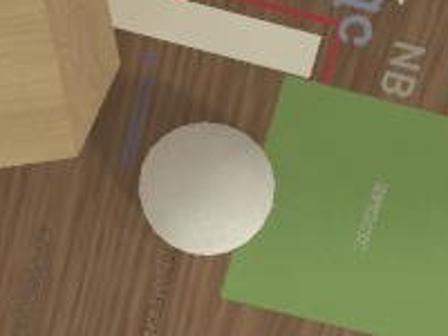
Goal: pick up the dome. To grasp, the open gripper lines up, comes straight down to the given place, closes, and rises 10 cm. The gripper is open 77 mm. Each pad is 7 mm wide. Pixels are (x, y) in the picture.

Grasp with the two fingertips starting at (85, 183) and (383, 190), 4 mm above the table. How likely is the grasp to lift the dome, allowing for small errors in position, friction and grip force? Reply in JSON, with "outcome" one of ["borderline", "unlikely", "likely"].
{"outcome": "likely"}
